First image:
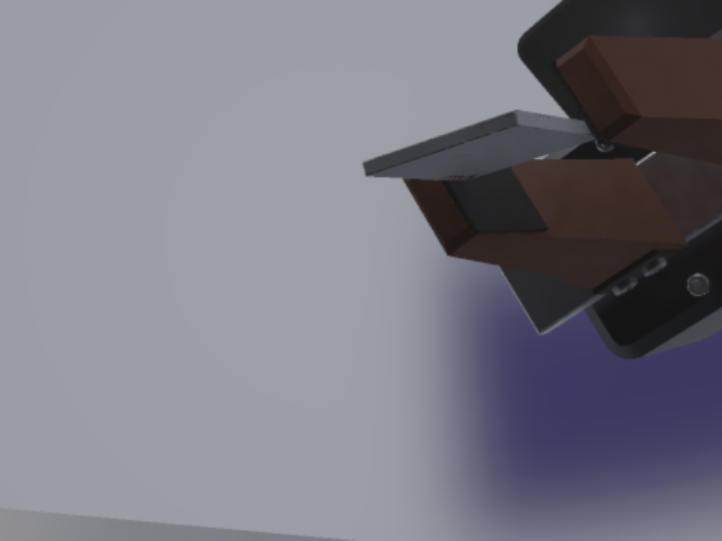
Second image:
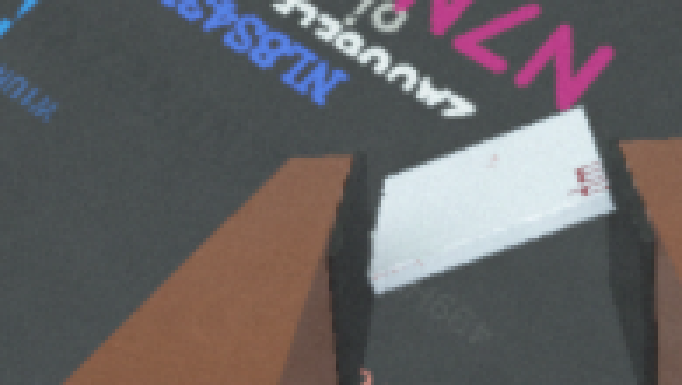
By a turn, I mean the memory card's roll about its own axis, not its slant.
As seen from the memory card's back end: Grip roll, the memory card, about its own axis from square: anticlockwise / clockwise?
Anticlockwise
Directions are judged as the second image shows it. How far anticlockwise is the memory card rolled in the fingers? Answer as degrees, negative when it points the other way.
18.0
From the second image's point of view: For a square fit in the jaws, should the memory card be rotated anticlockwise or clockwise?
Clockwise
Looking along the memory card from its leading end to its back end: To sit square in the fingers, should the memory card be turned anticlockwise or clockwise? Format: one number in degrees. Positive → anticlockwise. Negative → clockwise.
18.0
